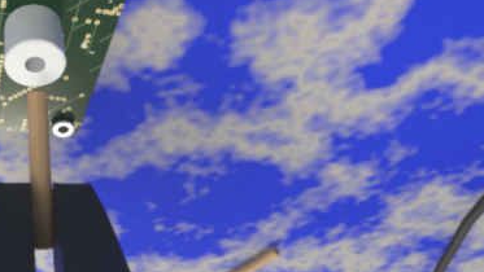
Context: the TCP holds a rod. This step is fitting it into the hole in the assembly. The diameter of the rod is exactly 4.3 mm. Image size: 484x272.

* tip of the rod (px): (37, 92)
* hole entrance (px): (35, 64)
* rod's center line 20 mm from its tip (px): (40, 187)
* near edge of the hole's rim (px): (34, 56)
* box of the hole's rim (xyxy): [24, 56, 45, 72]
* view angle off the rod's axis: 67°
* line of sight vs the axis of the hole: 41°
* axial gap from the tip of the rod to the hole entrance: 10.2 mm
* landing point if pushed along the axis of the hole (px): (35, 62)
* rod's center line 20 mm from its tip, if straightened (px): (41, 168)
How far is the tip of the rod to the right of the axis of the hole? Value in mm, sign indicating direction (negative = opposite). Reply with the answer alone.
0.1
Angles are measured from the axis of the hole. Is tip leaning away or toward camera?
toward
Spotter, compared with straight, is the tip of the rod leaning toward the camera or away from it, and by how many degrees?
Toward the camera, 23°
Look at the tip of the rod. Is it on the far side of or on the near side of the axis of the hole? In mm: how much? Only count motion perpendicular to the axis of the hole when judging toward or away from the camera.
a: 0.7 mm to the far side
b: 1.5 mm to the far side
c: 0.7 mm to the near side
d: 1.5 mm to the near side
c
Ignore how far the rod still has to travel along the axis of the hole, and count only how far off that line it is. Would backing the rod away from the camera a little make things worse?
No
